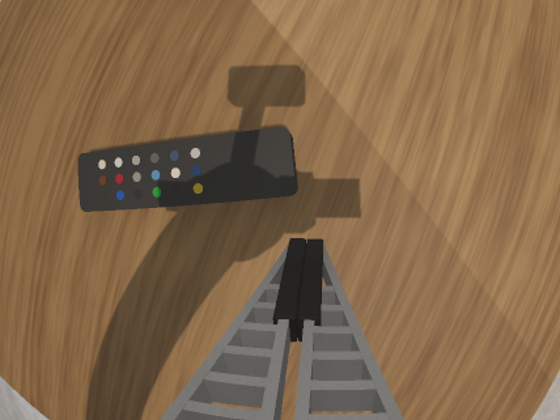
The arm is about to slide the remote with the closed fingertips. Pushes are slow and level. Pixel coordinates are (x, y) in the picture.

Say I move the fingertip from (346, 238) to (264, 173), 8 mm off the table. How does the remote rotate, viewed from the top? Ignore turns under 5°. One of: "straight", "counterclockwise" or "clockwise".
counterclockwise
